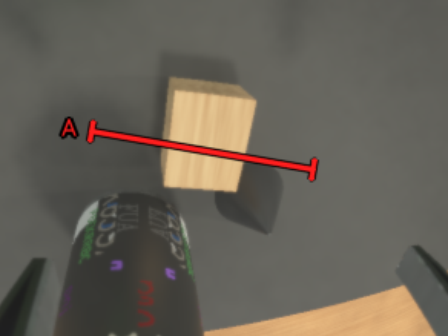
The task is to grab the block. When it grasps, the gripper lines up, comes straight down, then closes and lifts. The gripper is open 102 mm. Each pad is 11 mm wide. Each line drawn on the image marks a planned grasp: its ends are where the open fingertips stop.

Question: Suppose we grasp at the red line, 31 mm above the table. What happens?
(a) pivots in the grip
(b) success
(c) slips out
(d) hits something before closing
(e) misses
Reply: e
